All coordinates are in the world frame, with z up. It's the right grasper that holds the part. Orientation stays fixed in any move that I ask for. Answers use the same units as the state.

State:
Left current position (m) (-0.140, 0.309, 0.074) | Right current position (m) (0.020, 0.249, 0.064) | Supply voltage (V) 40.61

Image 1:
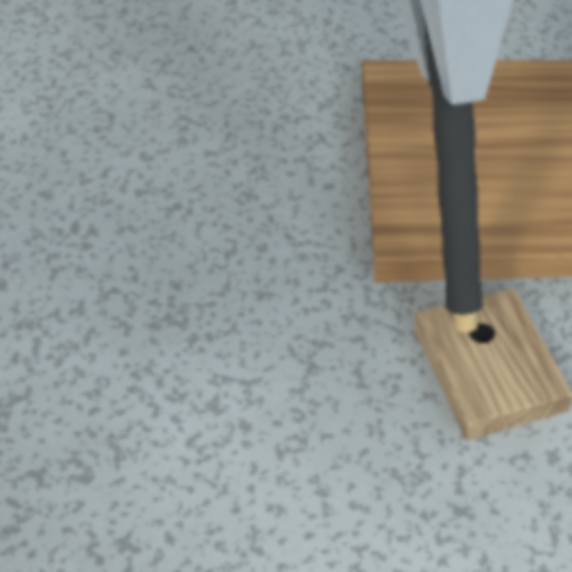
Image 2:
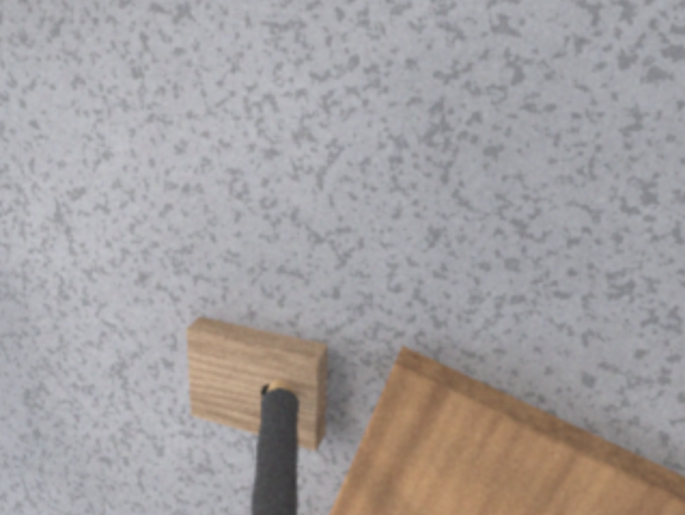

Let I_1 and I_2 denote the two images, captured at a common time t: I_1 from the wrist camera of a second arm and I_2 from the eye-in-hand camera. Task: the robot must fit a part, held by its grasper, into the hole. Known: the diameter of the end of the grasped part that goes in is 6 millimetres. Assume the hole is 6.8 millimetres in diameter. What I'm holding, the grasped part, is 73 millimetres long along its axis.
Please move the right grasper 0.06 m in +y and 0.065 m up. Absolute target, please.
(0.020, 0.309, 0.129)
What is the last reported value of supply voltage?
40.61 V
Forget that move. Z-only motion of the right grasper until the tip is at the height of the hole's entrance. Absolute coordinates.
(0.020, 0.249, 0.063)
